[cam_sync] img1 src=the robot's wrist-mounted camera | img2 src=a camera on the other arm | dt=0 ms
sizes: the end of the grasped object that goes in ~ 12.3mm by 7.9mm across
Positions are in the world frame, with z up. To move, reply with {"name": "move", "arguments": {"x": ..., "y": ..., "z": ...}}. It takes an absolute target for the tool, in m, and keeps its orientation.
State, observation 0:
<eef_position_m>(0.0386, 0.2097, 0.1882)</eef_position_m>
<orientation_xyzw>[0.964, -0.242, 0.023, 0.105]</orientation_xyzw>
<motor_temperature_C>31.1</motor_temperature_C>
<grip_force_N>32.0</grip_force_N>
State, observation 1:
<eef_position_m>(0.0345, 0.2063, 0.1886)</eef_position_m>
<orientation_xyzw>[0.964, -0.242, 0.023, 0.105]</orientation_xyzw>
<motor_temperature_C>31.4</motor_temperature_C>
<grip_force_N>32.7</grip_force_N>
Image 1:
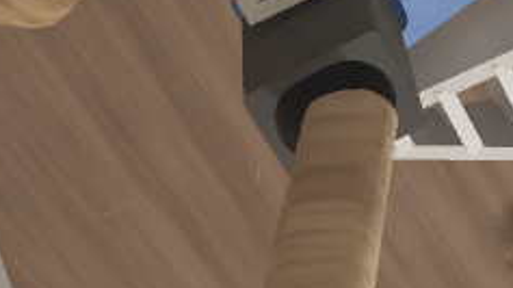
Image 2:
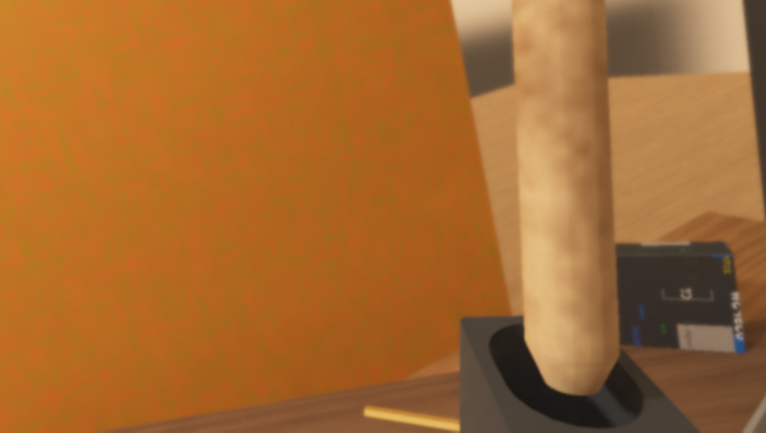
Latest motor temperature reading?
31.4 C
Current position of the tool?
(0.0345, 0.2063, 0.1886)
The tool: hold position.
{"name": "move", "arguments": {"x": 0.0345, "y": 0.2063, "z": 0.1886}}
